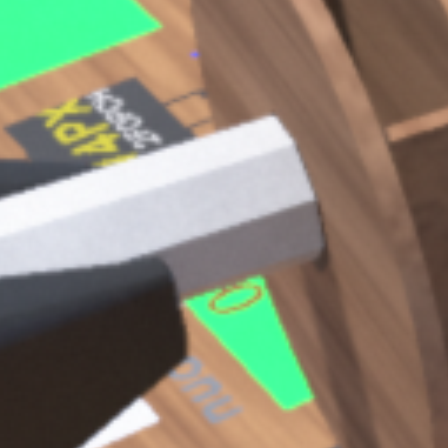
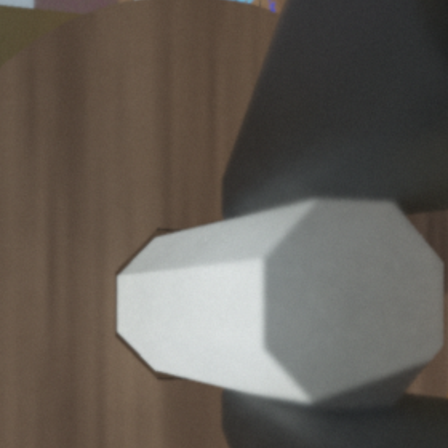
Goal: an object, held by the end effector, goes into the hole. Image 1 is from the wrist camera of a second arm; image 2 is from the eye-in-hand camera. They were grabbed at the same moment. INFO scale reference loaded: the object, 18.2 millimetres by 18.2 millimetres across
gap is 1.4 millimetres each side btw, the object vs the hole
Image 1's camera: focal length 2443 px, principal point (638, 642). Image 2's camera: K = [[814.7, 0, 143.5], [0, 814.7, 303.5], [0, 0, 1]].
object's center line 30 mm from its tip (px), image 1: (77, 257)
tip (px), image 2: (180, 303)
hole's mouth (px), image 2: (187, 304)
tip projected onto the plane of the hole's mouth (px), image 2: (180, 303)
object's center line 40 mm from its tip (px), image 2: (333, 304)
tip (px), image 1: (295, 188)
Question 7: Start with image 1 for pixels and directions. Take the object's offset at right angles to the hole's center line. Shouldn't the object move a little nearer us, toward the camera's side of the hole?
No
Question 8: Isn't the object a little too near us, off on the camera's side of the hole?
Yes
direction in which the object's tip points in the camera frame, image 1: [0.89, -0.35, 0.28]
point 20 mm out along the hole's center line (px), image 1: (153, 240)
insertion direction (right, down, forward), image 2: [-0.31, 0.00, 0.95]
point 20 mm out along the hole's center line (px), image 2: (249, 304)
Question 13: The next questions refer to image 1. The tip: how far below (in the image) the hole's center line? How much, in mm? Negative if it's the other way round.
-0.8
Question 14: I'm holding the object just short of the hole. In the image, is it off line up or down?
up
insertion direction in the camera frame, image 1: [0.89, -0.35, 0.28]
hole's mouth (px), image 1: (297, 194)
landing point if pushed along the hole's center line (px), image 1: (296, 187)
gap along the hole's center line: 0.2 mm
